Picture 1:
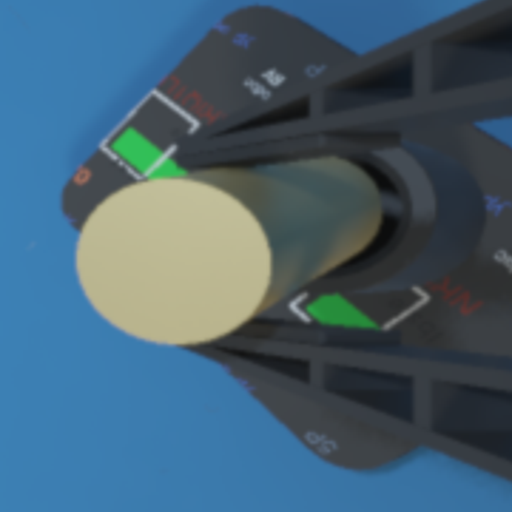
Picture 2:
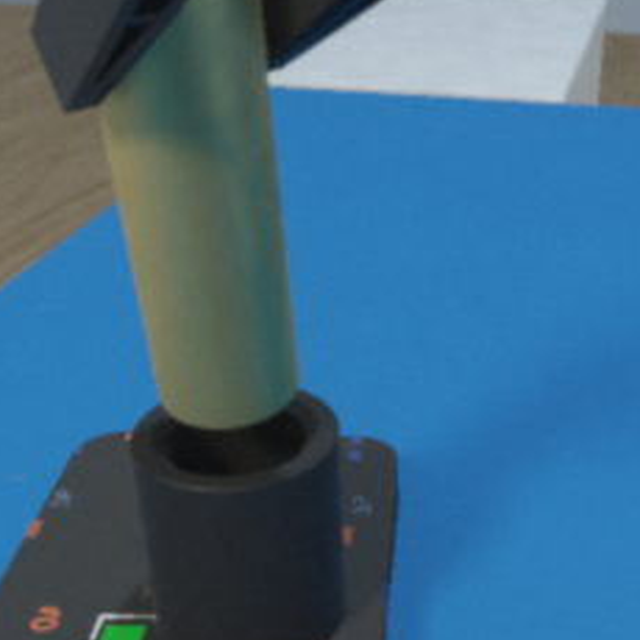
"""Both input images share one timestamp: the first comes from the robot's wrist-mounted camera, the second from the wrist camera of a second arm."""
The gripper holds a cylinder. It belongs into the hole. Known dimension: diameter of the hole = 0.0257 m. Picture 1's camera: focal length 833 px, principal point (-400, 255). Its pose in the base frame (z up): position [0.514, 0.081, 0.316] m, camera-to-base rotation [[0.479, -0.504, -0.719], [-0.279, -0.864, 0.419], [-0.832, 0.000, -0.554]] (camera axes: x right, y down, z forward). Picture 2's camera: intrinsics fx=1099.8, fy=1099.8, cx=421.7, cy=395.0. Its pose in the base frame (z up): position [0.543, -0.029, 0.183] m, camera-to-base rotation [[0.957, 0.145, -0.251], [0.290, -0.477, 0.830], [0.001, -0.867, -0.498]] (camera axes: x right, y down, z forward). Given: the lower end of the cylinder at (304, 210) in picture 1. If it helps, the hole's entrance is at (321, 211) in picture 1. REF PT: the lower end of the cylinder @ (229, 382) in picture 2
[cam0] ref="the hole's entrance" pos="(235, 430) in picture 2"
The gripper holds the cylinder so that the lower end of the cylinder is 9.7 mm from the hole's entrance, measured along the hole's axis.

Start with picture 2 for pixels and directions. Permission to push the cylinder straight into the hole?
No. Tilt the cylinder's back end 3 degrees right and 9 degrees farther from the camera, pivoting on its tip. Then guide it straight in.
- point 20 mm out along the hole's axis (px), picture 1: (287, 208)
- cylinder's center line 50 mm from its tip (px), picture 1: (241, 234)
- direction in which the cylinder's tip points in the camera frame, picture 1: [0.76, -0.12, 0.63]
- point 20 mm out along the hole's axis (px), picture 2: (225, 330)
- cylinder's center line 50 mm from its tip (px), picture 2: (187, 114)
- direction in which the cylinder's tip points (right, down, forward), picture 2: [0.01, 0.78, 0.63]
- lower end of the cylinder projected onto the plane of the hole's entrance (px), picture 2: (234, 430)
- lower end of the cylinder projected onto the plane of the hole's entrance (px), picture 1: (320, 212)
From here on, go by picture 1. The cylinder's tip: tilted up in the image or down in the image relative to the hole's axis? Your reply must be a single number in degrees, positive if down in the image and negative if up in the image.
-6
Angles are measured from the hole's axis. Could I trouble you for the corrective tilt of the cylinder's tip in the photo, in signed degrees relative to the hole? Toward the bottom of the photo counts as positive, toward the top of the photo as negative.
+6°
